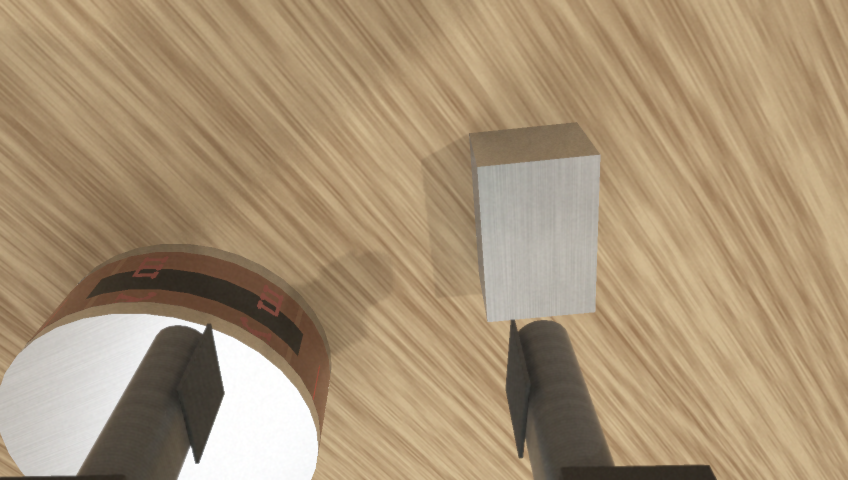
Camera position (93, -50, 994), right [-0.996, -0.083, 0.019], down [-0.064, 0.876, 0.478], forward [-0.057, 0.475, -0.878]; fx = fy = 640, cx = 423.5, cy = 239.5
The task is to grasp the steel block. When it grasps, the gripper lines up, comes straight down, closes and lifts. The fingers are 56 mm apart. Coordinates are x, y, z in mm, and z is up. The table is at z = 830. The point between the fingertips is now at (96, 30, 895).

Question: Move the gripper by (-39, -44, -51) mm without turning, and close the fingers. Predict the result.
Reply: The fingers miss it, and close on air.

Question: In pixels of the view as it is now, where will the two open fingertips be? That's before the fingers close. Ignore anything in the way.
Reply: (431, 78) and (670, 76)

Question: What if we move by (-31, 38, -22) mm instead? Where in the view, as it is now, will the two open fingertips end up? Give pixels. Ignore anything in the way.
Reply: (376, 426) and (596, 423)

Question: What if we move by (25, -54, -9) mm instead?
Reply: (55, 57) and (397, 55)
